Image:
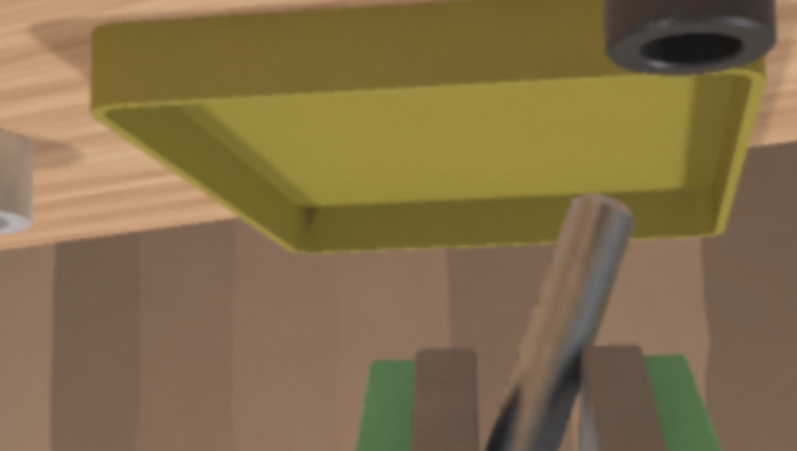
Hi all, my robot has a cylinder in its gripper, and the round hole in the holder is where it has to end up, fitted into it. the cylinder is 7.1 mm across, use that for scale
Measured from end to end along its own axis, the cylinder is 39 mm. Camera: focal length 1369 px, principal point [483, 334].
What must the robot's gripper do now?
Tilt the cylinder's rear end 20° to the right and 5° away from the viewer, pivoting on its tip. Move the cylinder 7.9 mm to the right and 34.0 mm toward the viewer. Then push it straight in.
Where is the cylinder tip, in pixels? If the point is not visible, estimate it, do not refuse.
[606, 202]
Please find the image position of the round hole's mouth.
[690, 51]
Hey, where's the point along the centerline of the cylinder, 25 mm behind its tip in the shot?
[528, 430]
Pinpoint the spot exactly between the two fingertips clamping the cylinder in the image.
[528, 403]
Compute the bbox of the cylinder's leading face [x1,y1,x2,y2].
[583, 193, 628, 211]
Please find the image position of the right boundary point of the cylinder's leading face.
[628, 209]
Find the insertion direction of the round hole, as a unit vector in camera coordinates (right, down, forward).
[-0.02, -0.99, 0.12]
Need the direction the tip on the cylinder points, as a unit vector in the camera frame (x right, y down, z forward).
[0.33, -0.93, 0.15]
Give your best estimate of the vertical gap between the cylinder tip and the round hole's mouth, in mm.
4.4 mm
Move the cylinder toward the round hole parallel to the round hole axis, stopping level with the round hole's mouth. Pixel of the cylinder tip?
[604, 160]
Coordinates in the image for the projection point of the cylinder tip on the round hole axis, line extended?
[692, 105]
